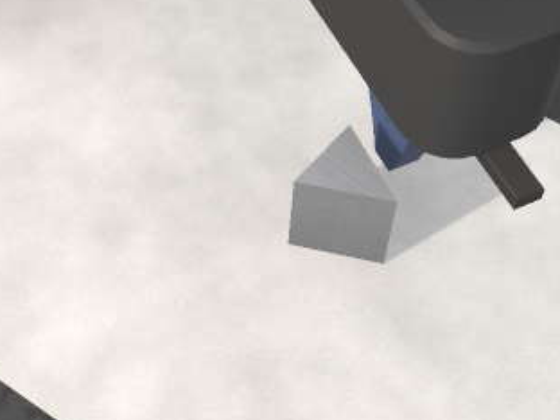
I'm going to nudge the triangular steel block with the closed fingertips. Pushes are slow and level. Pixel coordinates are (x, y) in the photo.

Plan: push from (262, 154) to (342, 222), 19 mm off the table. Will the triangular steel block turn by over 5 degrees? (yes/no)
yes
